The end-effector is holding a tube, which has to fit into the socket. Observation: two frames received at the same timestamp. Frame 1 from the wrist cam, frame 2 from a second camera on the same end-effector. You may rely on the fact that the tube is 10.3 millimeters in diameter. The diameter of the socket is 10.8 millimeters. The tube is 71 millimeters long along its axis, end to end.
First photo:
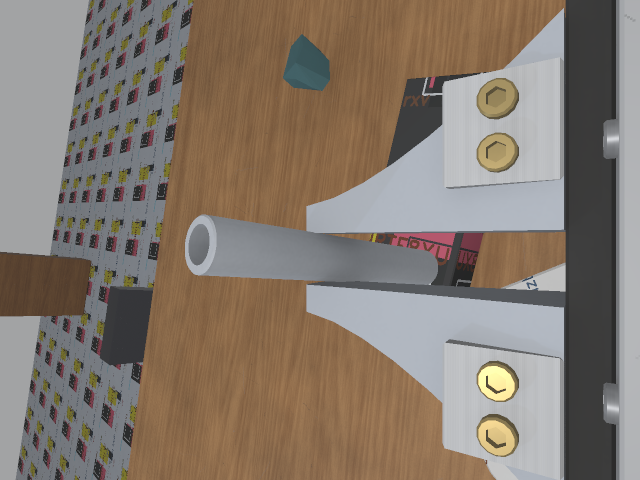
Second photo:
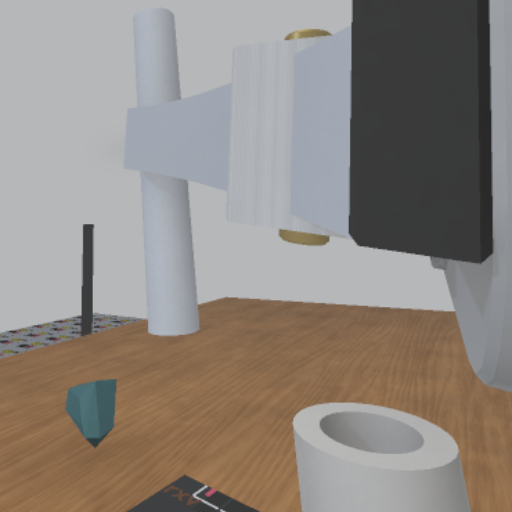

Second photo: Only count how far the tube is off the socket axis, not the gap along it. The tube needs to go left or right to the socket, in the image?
Right

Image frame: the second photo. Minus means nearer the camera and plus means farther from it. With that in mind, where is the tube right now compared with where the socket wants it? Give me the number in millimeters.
+29.1 mm

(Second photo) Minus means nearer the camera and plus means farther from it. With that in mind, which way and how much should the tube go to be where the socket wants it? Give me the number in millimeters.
-29.1 mm

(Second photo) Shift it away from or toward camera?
Toward

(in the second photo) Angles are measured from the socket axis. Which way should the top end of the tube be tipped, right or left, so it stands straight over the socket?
It should be tipped right.

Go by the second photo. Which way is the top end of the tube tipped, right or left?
It's tipped left.

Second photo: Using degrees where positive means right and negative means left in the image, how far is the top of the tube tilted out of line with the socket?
-2°
